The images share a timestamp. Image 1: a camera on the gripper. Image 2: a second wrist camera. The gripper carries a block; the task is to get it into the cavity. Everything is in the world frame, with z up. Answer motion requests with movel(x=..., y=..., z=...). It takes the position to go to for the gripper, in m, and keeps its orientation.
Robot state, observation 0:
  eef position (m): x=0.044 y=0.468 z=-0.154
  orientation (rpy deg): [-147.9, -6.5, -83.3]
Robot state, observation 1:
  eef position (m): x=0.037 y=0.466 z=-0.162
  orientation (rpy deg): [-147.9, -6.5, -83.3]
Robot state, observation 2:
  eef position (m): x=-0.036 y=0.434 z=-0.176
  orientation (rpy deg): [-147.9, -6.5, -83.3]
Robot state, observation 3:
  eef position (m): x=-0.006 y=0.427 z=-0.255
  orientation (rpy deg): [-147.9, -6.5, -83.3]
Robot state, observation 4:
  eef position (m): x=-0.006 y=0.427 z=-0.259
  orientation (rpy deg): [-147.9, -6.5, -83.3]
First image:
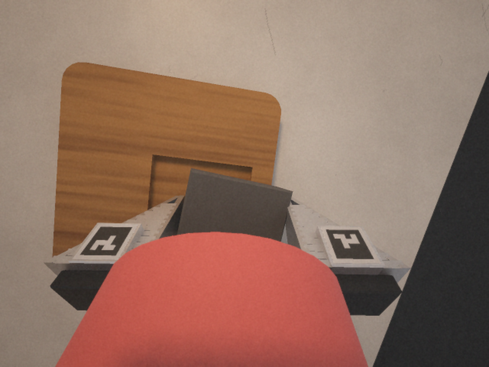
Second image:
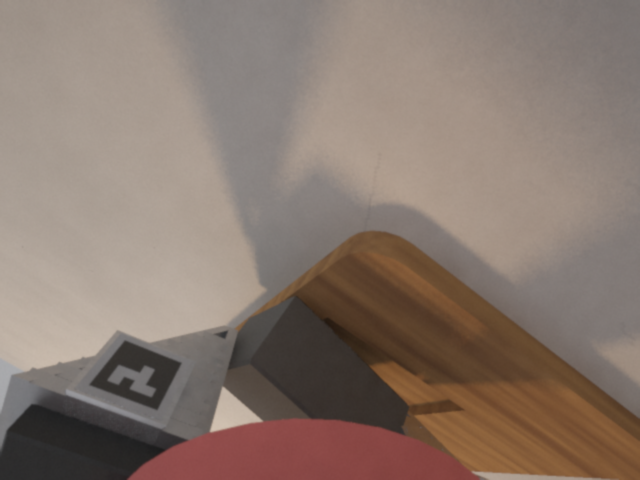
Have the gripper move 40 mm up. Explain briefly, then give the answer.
Now at x=-0.006 y=0.427 z=-0.259
Move by x=0.000 y=0.000 z=0.040
x: -0.006 + 0.000 = -0.006
y: 0.427 + 0.000 = 0.427
z: -0.259 + 0.040 = -0.219
Final answer: movel(x=-0.006, y=0.427, z=-0.219)
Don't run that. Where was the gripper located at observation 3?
x=-0.006 y=0.427 z=-0.255
